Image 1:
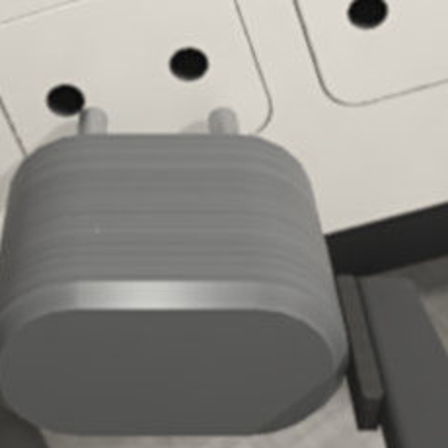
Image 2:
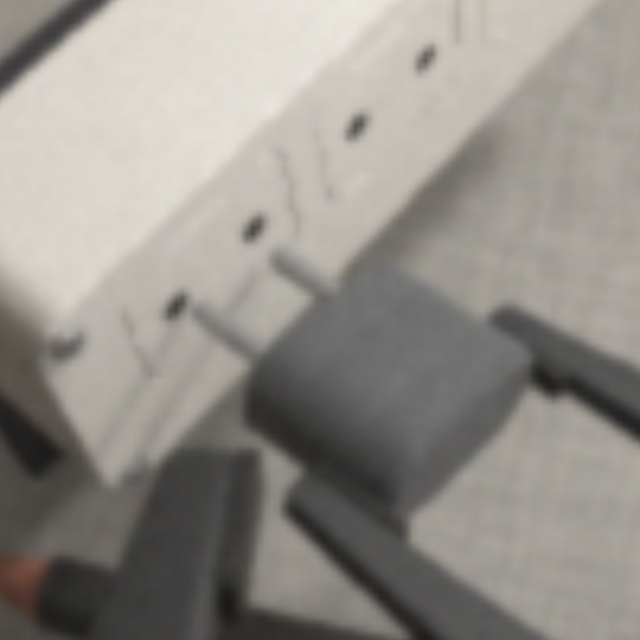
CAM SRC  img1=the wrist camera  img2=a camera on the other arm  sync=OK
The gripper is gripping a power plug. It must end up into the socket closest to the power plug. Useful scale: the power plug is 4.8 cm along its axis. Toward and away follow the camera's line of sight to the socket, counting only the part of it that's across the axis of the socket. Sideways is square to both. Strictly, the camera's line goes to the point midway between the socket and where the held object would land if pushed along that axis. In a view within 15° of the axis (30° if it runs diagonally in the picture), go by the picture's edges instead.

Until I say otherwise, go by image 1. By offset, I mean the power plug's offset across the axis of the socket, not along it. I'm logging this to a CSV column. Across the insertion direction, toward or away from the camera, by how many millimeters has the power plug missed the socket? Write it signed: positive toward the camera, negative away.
-5.2
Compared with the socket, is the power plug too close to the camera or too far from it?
Too far
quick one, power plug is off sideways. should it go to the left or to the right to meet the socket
to the left
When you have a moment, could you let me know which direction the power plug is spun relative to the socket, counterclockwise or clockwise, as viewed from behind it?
Clockwise
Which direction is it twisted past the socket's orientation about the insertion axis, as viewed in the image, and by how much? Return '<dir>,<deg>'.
clockwise,19.0
